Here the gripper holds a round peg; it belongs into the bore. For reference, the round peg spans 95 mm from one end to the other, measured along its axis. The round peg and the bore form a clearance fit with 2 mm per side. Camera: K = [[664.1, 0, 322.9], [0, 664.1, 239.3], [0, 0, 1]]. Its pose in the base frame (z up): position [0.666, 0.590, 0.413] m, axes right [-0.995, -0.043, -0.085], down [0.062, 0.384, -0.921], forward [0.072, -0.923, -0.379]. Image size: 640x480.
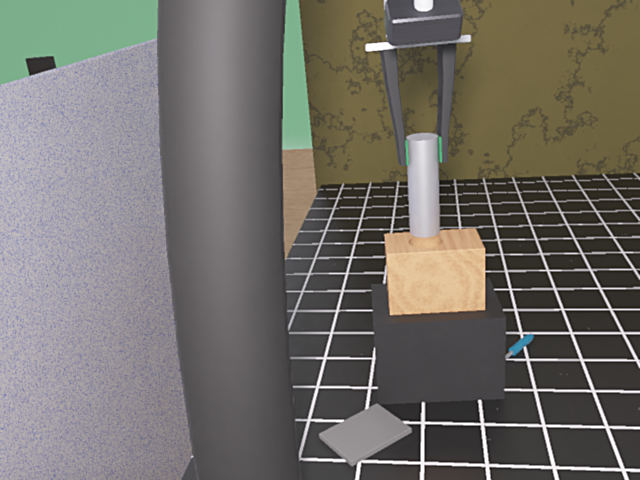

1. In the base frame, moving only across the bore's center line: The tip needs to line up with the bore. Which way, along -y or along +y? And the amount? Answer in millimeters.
Can't tell exactly from this view: somewhere between 4 mm -y and 7 mm +y. I'd look again from closer, or from another side.

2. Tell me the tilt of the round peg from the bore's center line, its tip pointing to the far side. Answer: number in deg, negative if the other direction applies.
0

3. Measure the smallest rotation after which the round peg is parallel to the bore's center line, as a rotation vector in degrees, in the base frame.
[0, 0, 0]

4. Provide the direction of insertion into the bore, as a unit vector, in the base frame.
[0.00, 0.00, -1.00]

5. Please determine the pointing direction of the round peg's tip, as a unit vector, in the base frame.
[0.00, 0.00, -1.00]

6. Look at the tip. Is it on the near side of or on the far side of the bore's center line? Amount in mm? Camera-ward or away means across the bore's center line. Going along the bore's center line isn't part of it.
Hard to tell from this view: somewhere between 2 mm to the far side and 13 mm to the far side. I'd look again from closer, or from another side.

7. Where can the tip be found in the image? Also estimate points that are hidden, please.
(424, 231)

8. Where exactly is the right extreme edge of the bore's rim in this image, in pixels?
(442, 240)

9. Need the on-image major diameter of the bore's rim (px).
34

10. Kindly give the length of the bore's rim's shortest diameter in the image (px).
13

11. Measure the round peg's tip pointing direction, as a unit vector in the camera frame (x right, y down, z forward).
[0.09, 0.92, 0.38]

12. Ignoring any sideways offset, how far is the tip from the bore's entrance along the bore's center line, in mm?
8 mm

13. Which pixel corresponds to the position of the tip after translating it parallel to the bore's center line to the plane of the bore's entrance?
(425, 239)

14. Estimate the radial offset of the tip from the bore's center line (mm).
4
